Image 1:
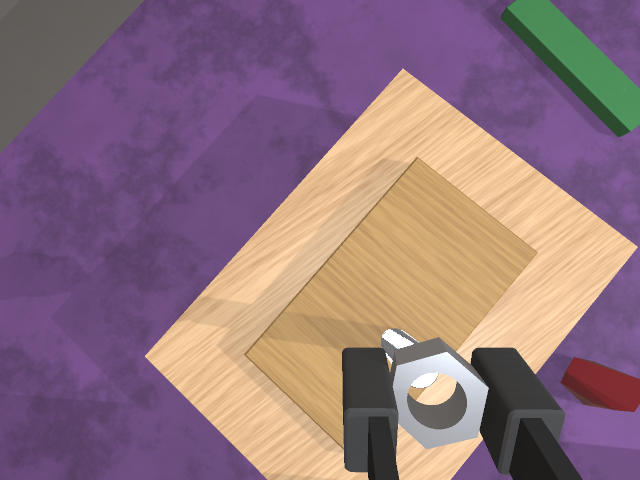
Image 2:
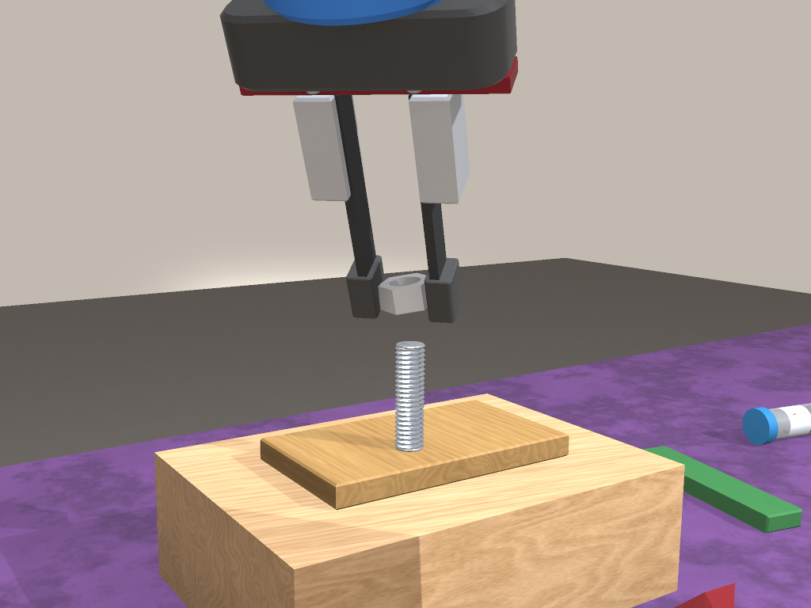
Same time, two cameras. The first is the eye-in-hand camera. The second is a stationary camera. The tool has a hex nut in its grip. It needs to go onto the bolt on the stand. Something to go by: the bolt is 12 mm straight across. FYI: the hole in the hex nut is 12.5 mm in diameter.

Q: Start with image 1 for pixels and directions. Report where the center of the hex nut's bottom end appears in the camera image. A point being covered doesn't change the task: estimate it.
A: (429, 380)

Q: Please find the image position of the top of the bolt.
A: (419, 367)

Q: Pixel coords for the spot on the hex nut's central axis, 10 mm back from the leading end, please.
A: (436, 400)

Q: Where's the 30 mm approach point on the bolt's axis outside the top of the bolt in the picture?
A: (454, 404)

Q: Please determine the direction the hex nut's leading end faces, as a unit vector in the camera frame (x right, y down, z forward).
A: [0.17, -0.04, 0.99]

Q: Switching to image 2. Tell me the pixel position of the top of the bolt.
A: (410, 343)

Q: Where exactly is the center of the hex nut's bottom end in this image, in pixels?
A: (408, 305)

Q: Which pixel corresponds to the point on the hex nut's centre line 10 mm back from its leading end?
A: (404, 281)

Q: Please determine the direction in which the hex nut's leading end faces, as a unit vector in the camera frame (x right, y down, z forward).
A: [0.15, 0.94, 0.29]

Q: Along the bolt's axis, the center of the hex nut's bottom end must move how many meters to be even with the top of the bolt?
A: 0.0152 m

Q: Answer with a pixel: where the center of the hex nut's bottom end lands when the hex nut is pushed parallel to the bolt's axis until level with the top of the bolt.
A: (408, 343)

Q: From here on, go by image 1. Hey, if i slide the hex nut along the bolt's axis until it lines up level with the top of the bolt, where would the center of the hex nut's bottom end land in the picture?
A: (415, 365)

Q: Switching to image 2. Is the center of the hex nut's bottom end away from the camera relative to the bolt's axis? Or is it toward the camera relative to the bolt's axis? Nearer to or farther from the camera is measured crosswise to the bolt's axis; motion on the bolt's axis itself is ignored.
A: Away

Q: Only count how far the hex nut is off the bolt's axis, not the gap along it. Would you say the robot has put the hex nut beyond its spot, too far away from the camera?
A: Yes

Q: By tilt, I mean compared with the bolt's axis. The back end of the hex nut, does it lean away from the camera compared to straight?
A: No

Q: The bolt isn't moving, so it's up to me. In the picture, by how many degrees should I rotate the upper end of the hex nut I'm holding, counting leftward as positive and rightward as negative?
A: -9°

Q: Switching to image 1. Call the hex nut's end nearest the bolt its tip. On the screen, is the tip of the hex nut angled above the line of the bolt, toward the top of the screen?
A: Yes

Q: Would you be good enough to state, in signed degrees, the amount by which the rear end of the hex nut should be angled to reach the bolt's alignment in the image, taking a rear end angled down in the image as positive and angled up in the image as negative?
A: -9°
